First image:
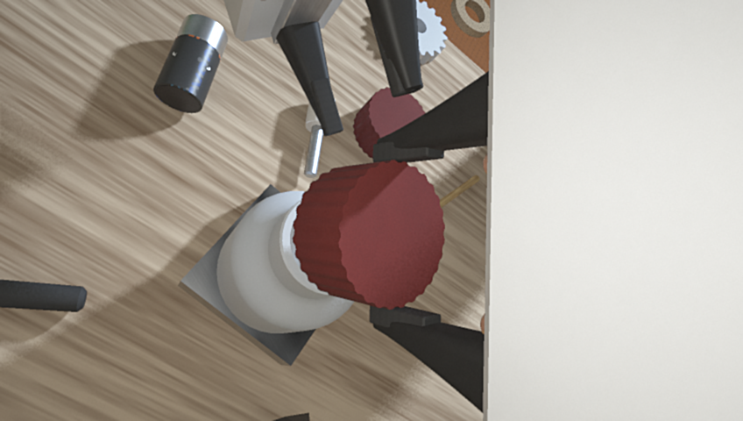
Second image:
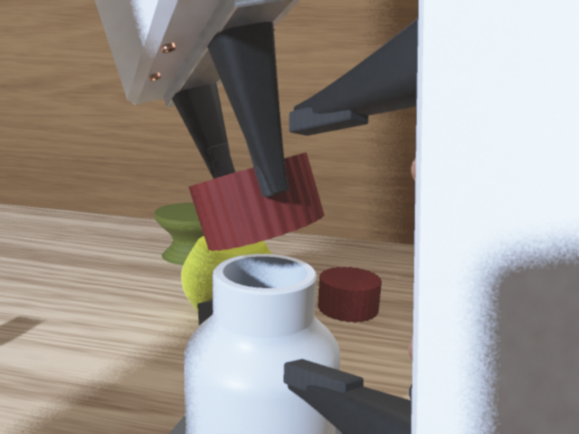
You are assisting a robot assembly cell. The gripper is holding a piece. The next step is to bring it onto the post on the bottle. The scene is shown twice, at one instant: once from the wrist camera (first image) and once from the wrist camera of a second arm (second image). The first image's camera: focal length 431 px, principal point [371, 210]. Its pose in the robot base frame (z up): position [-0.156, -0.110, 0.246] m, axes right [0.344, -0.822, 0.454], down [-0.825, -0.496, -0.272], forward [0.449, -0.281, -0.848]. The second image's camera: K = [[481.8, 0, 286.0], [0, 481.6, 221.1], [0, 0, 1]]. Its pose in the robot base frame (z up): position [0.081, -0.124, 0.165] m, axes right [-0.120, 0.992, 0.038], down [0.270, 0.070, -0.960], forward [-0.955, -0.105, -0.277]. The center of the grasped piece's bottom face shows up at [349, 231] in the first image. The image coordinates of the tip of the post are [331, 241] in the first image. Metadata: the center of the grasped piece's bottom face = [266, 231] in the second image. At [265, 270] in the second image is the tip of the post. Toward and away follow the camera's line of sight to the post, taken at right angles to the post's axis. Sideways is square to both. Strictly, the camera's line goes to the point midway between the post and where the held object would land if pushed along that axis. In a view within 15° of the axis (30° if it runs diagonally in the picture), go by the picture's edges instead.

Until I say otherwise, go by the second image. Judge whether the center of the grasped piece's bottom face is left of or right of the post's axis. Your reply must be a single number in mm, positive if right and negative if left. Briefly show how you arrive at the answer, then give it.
Leading end at [266, 231], post at [265, 270]
Gap along the axis ≈ 16.6 mm
Pushed straight on, it lands at [265, 271]
Its miss has a component of 0.1 px right
Scale that way ≈ 2.52 px/mm
Offset = 0.1 / 2.52 = 0.0 mm
Answer: 0.0

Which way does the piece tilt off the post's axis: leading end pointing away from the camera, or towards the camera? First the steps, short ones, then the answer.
If it were straight, the piece would be seen about 73° from end-on
It's seen about 83° from end-on
Its tail end leans 83 - 73 = 10° away from the camera, so its leading end points towards the camera
Answer: Towards

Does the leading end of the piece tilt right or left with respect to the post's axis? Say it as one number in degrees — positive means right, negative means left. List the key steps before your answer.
Leading end at [266, 231]
20 mm back along its center line: [251, 181]
If it were straight, that would be at [267, 180]
The difference has a component of 16.4 px left
At about 2.64 px/mm, that's 16.4 / 2.64 = 6.2 mm
Its tail end leans asin(6.2 / 20) = 18° that way, so its leading end points right
Answer: 18
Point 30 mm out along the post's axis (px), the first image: [365, 222]
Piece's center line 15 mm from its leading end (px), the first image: [376, 233]
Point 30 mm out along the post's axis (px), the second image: [267, 197]
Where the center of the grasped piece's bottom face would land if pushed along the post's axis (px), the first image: [331, 241]
